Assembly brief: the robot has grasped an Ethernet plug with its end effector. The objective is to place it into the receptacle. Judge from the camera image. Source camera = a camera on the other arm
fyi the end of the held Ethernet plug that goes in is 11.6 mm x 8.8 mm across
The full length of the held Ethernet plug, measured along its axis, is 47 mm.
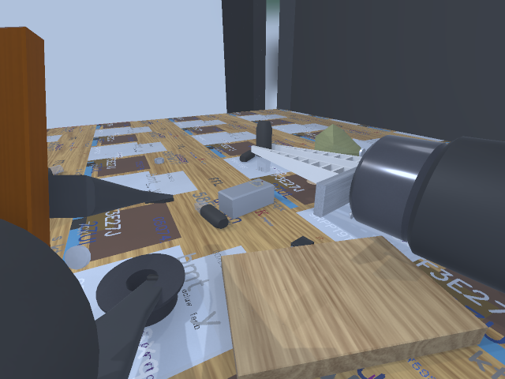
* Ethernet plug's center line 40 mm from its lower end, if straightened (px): x=264, y=129
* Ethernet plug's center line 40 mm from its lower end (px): x=264, y=129
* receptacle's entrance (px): x=256, y=183
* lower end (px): x=263, y=170

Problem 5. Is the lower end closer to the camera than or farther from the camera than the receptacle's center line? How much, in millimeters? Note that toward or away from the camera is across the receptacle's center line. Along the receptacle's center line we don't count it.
Unclear from this view: probably between 23 mm closer and 11 mm closer. A closer look or another angle would help.
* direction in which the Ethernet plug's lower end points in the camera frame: [0.02, 0.91, 0.41]

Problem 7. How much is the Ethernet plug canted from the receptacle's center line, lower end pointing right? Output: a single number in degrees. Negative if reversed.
0
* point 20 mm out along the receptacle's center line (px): x=256, y=165

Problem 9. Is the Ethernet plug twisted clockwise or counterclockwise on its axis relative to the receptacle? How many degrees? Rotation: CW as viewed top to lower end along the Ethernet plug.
Can't tell exactly from this view: somewhere between 31° clockwise and 9° counterclockwise. I'd look again from closer, or from another side.
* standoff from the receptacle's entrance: 20 mm
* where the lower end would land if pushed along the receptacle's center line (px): x=263, y=188
